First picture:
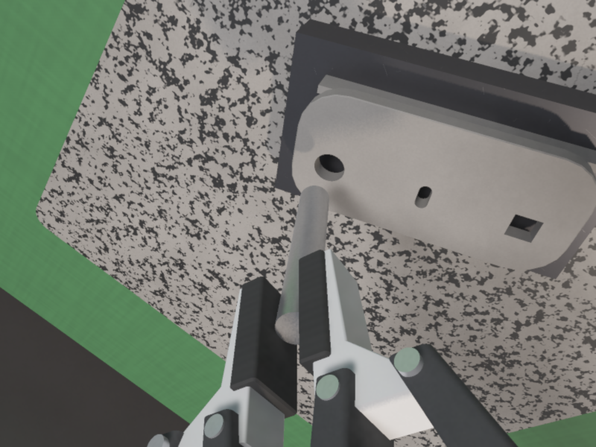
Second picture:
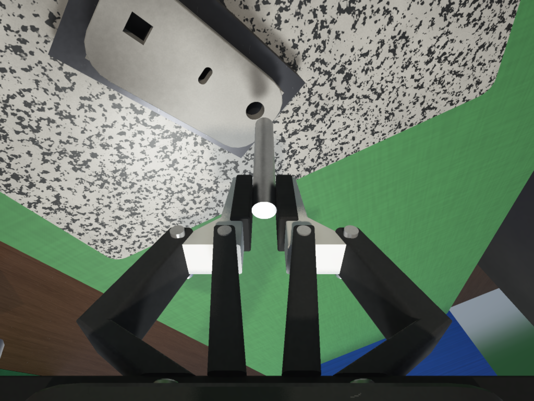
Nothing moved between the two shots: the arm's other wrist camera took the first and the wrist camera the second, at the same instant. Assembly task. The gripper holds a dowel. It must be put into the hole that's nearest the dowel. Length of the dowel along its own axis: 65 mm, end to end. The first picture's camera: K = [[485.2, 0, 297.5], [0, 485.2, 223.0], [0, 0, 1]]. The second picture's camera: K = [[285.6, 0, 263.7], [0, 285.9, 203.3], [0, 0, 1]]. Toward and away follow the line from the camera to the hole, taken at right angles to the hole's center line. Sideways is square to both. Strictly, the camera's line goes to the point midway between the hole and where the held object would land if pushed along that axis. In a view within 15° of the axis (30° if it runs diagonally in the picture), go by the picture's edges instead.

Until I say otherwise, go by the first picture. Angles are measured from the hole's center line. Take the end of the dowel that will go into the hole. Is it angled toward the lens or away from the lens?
Away from the lens
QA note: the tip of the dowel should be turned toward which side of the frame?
Right
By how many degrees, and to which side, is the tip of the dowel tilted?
9° to the left
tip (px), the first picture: [314, 198]
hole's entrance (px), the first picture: [329, 167]
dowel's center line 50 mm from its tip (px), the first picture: [302, 288]
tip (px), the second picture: [264, 125]
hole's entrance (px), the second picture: [255, 110]
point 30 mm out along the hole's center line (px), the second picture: [268, 137]
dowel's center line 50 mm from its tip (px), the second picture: [264, 185]
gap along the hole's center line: 19.0 mm
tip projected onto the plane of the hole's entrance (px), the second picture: [255, 109]
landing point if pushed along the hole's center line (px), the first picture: [329, 170]
